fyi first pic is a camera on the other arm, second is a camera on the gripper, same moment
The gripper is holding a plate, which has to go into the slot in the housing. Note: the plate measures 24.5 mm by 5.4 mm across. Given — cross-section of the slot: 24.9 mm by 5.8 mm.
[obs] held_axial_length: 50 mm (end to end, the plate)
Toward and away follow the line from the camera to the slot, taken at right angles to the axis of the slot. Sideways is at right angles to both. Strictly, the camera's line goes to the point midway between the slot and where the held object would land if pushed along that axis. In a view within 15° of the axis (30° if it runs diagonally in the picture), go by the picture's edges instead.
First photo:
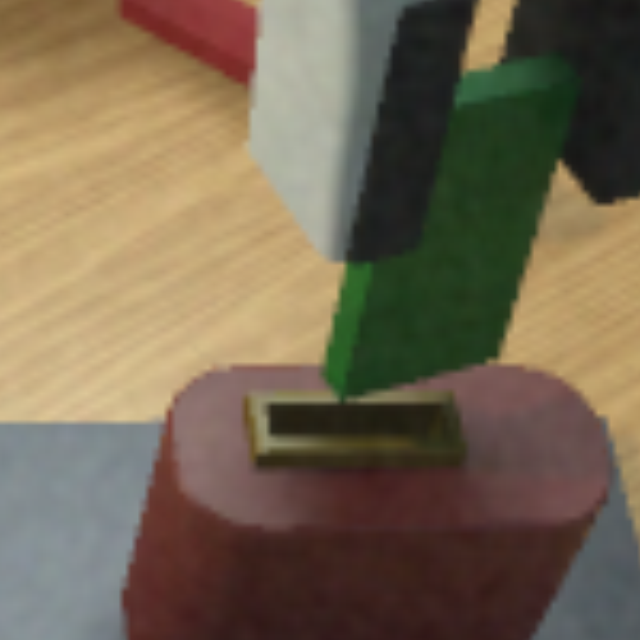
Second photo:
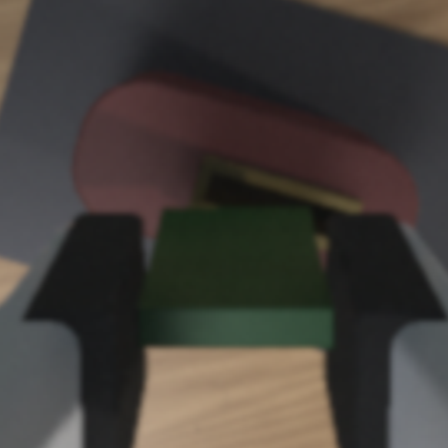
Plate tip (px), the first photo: [410, 367]
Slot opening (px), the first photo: [358, 419]
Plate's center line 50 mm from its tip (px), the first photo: [484, 83]
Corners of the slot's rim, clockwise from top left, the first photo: [264, 403], [443, 401], [451, 437], [271, 438]
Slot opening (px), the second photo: [275, 206]
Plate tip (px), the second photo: [235, 221]
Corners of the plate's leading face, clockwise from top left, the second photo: [162, 206], [308, 206], [308, 237], [163, 237]
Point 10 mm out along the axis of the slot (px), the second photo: [278, 215]
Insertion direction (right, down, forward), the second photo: [-0.01, -0.10, 1.00]
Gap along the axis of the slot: 7 mm
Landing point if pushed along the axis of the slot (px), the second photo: [235, 215]
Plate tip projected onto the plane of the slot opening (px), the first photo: [398, 398]
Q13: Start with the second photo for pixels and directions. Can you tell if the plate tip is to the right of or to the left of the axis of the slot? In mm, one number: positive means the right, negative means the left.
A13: -7
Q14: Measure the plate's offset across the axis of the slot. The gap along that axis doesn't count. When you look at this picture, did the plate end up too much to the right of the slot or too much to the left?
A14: left
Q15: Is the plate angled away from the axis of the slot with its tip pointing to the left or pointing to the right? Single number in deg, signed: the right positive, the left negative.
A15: 0
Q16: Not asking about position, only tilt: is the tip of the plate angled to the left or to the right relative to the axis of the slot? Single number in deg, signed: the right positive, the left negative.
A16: 0
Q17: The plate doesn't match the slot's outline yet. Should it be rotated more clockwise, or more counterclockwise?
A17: It should be rotated more clockwise.
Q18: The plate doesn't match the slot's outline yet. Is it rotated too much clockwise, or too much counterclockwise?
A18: It's rotated too much counterclockwise.
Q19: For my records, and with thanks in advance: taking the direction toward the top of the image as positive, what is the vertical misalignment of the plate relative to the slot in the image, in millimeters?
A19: -1 mm
